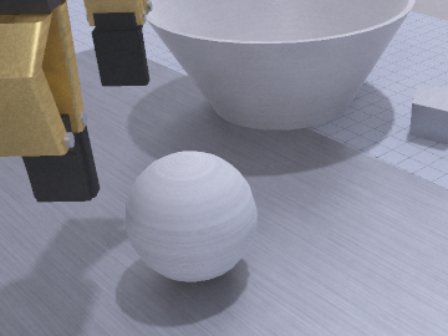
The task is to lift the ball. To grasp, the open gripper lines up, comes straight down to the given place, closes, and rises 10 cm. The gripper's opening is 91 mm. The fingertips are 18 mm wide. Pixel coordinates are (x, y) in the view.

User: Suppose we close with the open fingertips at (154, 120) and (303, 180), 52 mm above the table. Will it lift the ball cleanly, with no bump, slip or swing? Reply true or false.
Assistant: false
